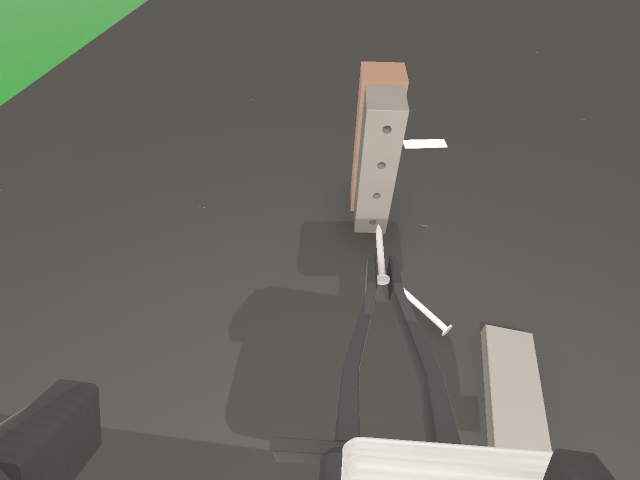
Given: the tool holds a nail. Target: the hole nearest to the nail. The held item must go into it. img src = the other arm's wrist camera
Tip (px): (378, 224)
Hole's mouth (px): (376, 196)
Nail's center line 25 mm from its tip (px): (380, 249)
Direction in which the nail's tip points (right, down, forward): [0.06, -0.74, 0.68]
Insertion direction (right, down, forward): [0.06, -0.74, 0.67]
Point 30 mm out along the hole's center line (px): (378, 222)
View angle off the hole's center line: 41°
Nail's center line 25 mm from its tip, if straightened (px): (380, 249)
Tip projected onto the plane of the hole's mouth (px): (376, 198)

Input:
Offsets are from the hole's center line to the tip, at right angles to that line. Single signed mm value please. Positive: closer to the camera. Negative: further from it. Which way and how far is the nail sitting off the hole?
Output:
-3

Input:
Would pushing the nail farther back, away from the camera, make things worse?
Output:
Yes
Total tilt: 1°
